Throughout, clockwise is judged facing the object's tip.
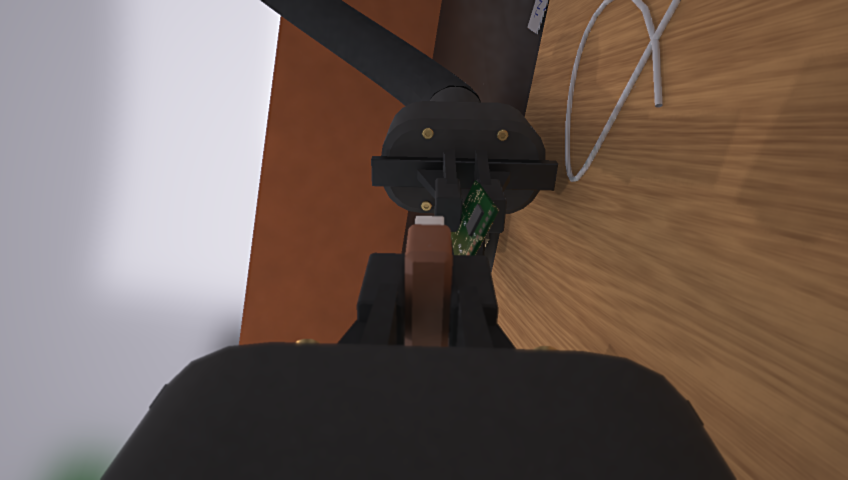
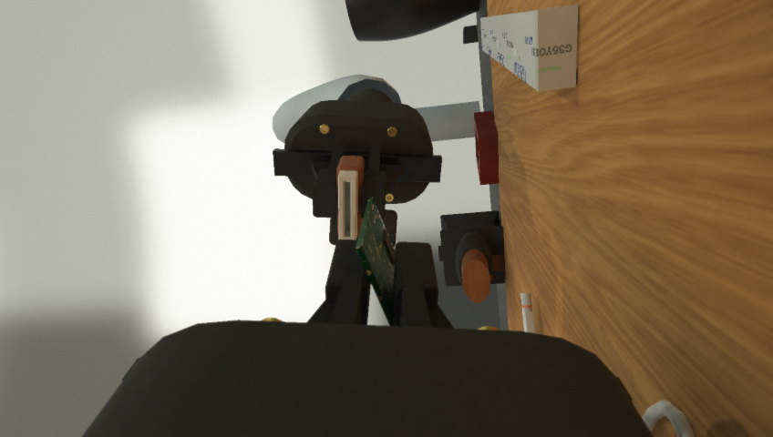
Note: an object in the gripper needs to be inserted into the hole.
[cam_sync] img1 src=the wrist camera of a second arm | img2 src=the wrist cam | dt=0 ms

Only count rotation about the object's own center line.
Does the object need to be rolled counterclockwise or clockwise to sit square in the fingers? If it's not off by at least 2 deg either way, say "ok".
Counterclockwise
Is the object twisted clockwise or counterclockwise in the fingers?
Clockwise
